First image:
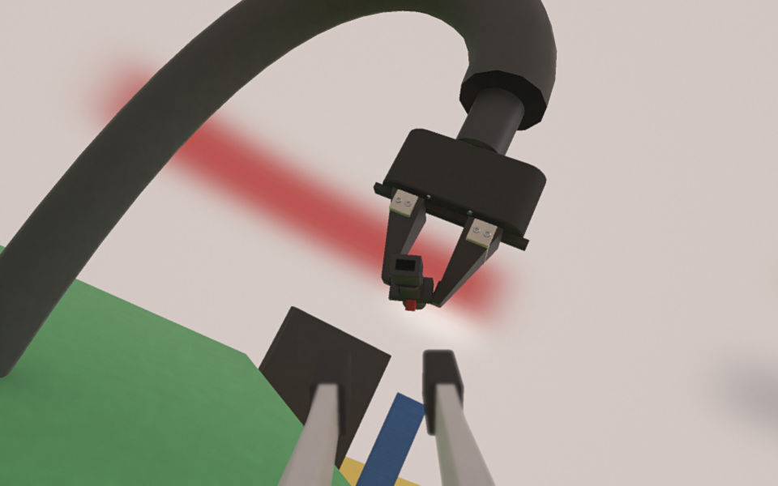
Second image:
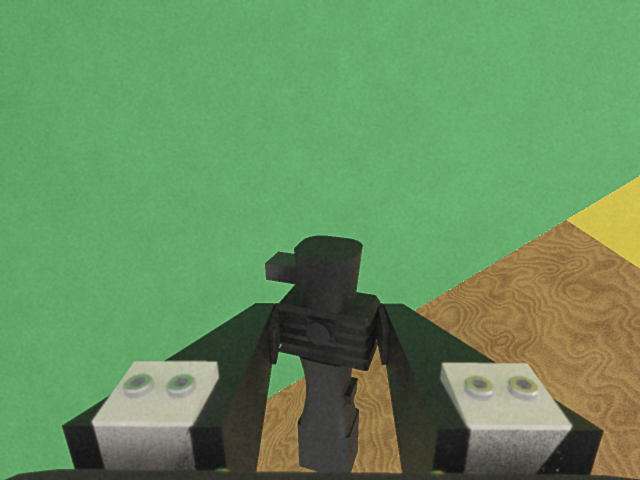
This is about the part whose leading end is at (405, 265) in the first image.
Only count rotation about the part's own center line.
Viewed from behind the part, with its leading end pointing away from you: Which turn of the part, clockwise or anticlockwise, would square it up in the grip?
Anticlockwise

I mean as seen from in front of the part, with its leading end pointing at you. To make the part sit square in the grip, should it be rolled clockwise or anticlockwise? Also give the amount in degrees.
Clockwise, 19 deg

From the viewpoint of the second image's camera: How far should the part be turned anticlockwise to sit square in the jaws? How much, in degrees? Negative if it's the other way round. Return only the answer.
19

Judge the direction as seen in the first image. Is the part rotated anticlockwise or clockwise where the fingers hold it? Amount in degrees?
Anticlockwise, 19 deg
